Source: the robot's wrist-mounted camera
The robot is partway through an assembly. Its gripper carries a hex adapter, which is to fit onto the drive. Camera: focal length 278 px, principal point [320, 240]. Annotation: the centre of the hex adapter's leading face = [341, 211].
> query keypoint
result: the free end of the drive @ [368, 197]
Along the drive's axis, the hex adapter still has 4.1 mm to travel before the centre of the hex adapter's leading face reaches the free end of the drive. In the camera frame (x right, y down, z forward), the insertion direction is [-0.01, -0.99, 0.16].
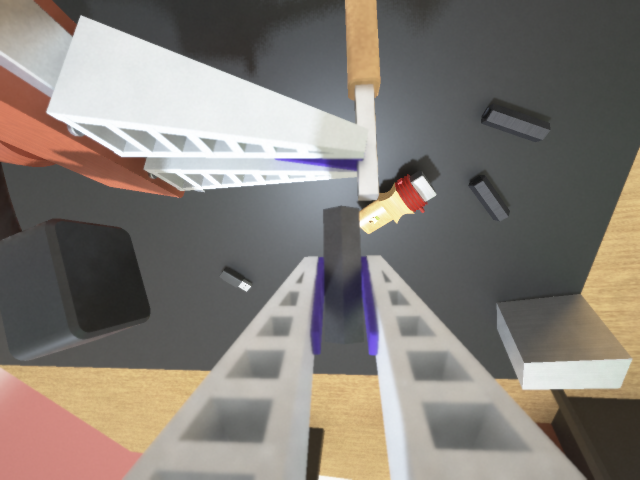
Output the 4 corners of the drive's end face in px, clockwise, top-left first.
[358, 194], [379, 193], [376, 200], [357, 200]
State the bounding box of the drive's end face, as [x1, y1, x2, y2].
[357, 193, 379, 200]
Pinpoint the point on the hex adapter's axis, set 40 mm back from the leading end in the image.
[344, 338]
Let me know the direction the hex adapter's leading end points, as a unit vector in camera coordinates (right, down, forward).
[-0.01, -0.99, 0.16]
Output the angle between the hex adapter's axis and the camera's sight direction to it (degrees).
75°
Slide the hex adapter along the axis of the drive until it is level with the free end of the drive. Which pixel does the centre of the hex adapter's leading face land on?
[340, 199]
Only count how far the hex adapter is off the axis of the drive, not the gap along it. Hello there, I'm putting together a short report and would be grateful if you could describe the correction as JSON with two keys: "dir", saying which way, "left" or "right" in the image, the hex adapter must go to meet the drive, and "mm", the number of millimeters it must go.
{"dir": "right", "mm": 8.9}
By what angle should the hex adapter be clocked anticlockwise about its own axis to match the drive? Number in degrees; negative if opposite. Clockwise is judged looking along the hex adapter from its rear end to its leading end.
0
